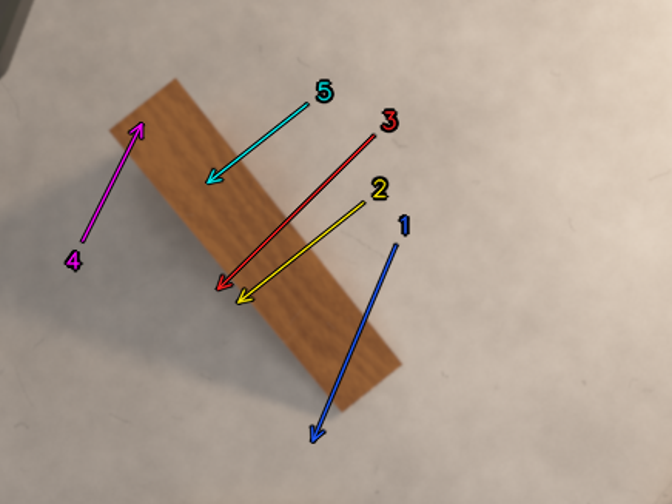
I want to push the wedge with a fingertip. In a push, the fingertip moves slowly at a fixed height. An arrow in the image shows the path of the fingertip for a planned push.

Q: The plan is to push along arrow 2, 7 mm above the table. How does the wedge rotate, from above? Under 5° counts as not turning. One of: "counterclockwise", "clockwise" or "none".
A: clockwise
